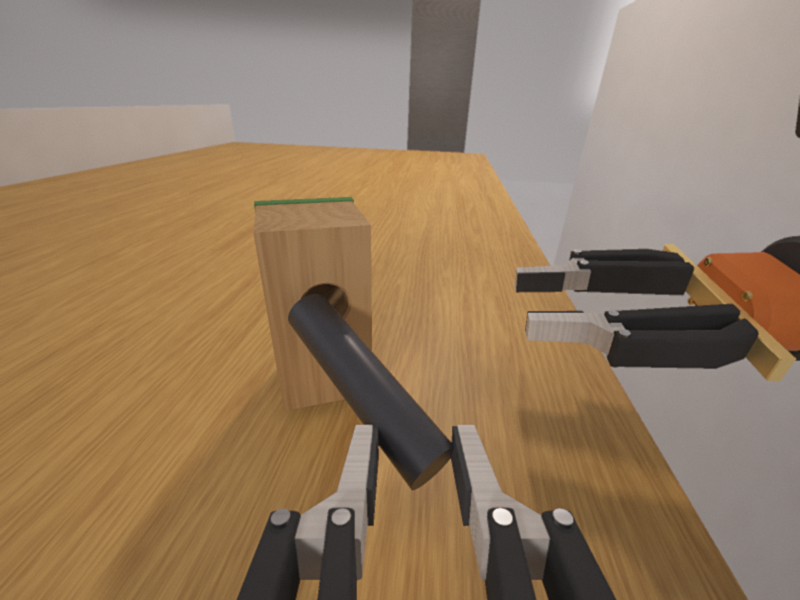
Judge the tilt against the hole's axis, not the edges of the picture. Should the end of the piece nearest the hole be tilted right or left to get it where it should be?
right
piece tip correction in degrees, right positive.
20
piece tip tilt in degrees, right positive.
-20
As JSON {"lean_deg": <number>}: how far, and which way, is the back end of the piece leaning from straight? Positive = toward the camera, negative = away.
{"lean_deg": -17}
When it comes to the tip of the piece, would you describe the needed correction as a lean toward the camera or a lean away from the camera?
Away
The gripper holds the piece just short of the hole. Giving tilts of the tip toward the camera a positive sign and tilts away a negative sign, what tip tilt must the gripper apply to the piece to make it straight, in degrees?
-17°
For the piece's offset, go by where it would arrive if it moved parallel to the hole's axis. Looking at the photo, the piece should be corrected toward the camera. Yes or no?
No
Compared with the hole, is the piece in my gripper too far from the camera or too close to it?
It's too close to the camera.
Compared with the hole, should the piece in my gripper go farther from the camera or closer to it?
It should go farther from the camera.
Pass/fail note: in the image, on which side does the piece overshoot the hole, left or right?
Left
